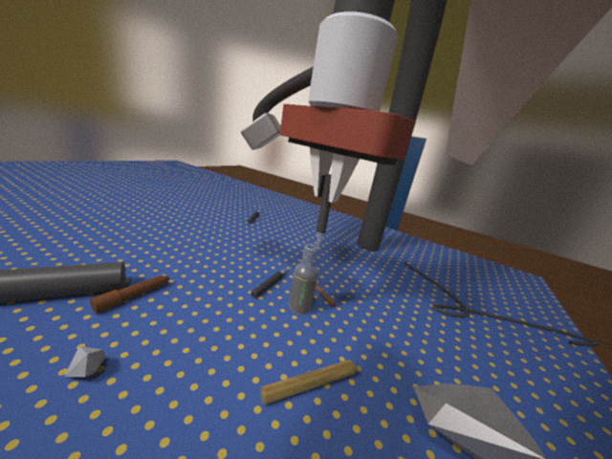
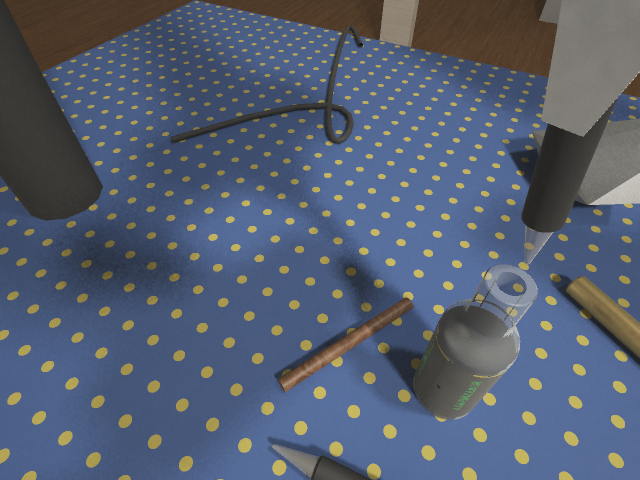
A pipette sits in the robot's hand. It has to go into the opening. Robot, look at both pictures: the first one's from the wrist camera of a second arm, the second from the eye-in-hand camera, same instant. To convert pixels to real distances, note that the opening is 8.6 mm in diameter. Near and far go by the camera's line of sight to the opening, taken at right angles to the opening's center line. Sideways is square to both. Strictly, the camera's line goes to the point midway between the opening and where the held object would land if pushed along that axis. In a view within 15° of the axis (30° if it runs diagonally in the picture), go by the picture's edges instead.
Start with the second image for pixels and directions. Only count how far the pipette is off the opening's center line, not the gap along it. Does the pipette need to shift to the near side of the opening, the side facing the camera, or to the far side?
near
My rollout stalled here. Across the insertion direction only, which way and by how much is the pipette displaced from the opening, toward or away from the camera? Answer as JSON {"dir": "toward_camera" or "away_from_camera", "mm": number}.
{"dir": "away_from_camera", "mm": 9}
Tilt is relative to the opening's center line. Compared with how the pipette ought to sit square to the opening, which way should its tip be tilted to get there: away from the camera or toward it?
Toward it
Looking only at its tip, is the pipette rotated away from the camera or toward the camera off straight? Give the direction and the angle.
Away from the camera, 7.1°
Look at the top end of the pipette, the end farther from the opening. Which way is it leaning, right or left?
Left
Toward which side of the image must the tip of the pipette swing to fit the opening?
Left
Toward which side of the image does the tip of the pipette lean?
Right
